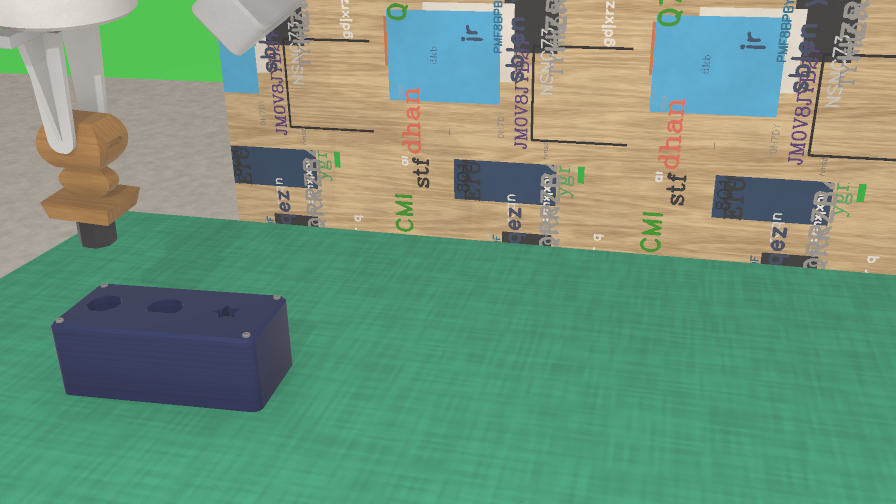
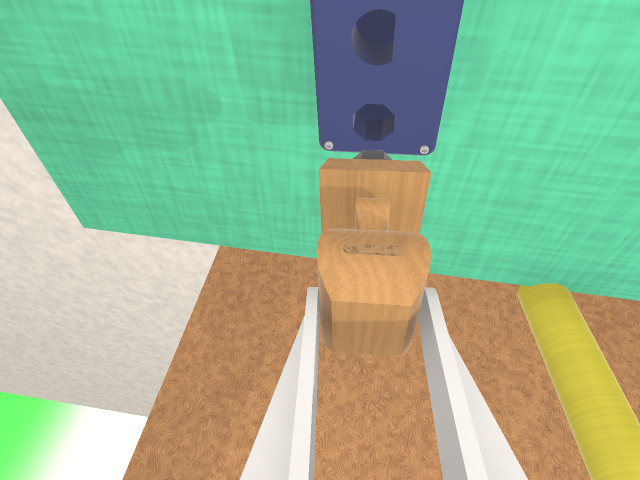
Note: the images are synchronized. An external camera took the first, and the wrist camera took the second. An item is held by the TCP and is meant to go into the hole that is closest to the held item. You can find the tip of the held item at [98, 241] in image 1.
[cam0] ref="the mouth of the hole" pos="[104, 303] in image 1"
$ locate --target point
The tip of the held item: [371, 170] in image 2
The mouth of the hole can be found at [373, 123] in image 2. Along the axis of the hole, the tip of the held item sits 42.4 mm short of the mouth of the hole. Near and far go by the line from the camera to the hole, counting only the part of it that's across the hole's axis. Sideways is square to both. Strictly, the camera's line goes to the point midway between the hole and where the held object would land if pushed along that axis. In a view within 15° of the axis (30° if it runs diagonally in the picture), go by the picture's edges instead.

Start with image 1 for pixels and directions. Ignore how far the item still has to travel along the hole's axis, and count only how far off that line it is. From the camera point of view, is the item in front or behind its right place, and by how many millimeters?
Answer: In front, 4 mm
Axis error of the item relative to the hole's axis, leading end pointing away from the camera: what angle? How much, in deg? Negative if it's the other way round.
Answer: 5
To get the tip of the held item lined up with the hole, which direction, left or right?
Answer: left
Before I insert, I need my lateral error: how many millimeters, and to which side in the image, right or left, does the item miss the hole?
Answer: 3 mm, right
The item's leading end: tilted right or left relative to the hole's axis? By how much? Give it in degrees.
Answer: left, 2 deg
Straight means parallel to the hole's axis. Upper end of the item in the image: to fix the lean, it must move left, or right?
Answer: left
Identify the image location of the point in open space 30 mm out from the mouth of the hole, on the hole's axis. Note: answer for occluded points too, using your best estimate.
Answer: [96, 258]
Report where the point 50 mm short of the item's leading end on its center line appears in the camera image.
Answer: [86, 162]
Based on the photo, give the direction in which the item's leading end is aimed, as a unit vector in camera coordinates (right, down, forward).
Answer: [-0.04, 0.89, 0.45]
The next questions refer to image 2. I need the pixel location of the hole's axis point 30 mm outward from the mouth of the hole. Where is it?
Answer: [369, 161]
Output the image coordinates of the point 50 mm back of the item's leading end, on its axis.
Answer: [369, 259]
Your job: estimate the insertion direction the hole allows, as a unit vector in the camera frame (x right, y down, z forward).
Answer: [0.15, -0.75, 0.64]
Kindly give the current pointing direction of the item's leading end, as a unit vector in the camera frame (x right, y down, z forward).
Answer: [0.10, -0.71, 0.70]
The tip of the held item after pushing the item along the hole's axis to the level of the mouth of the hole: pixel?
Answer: [377, 114]
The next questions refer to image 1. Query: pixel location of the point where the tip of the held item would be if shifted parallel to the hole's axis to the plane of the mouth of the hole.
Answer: [110, 304]
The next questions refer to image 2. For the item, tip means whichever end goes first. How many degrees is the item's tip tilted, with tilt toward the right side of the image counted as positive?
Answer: -3°
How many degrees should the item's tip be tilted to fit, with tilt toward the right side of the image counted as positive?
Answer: 3°
